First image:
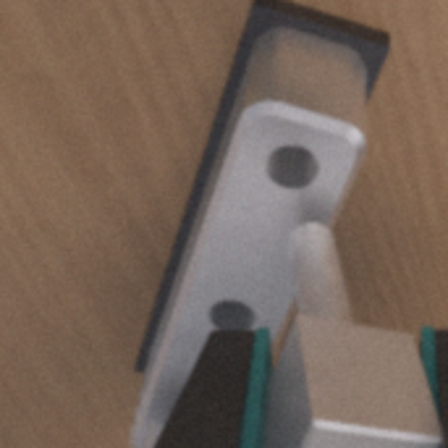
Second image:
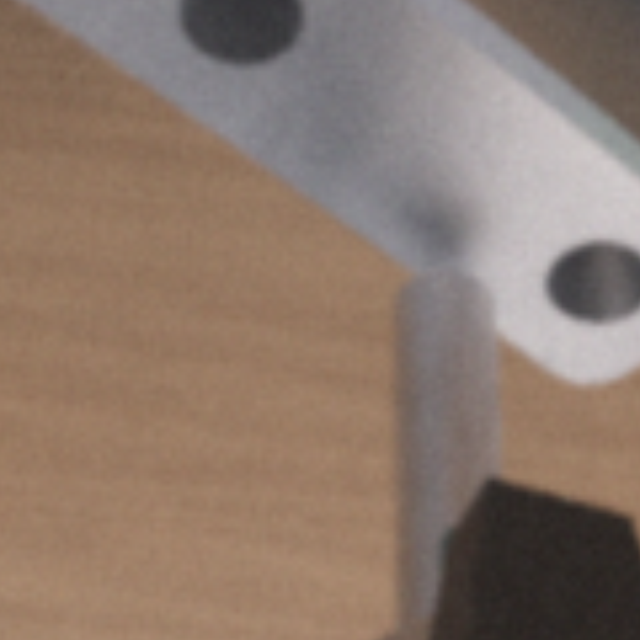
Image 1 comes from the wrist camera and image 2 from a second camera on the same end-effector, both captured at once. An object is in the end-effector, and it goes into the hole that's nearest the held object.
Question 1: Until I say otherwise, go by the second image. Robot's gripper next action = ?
Tilt the object's tail end 10° nearer to the camera, pivoting on its tip. Shift the object 10.4 mm to the right and 2.7 mm further from the camera. Then guide it straight in.
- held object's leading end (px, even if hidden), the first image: (310, 239)
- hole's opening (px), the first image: (292, 167)
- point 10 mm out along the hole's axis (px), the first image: (287, 210)
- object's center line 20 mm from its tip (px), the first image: (327, 325)
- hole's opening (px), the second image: (600, 283)
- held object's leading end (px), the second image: (444, 292)
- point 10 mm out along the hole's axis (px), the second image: (609, 387)
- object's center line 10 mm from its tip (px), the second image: (446, 418)
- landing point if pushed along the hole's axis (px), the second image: (444, 260)
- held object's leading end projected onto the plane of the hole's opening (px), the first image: (311, 225)
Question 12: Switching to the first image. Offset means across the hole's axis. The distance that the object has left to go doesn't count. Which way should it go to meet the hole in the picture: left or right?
Left
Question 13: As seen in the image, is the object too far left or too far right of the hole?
Too far right
